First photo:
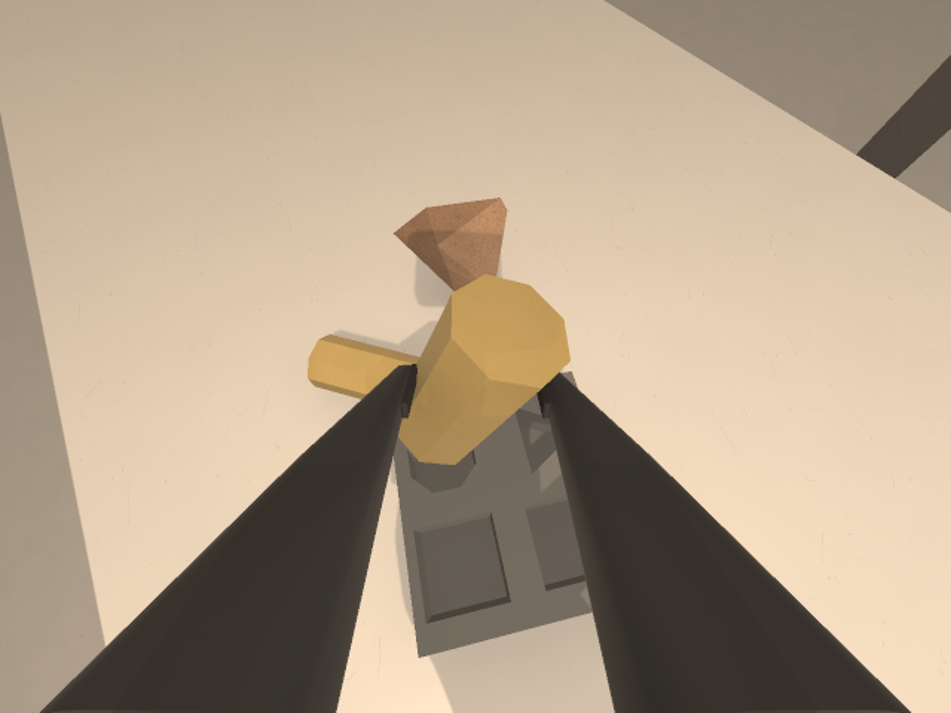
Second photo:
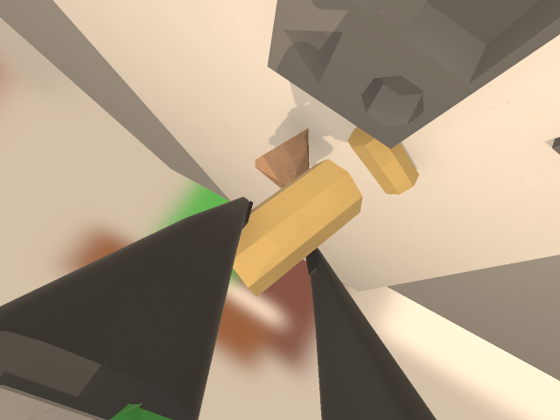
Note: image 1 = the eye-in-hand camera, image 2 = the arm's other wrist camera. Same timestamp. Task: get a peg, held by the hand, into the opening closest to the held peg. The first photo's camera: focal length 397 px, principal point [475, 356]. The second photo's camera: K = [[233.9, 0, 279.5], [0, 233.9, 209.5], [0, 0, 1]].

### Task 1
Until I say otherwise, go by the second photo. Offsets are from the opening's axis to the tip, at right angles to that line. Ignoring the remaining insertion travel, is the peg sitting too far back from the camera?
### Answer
No.
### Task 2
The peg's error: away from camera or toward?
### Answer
Toward the camera.
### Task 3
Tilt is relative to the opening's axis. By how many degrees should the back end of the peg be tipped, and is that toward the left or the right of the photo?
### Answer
21°, toward the right.
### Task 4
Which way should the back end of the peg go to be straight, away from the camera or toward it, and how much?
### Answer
Away from the camera, 5 degrees.
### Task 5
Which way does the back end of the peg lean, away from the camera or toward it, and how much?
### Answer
Toward the camera, 5 degrees.
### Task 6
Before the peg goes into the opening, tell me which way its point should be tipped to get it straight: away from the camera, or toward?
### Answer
Toward
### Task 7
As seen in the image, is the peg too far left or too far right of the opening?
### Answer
Too far left
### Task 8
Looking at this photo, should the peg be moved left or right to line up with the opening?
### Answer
It should be moved right.
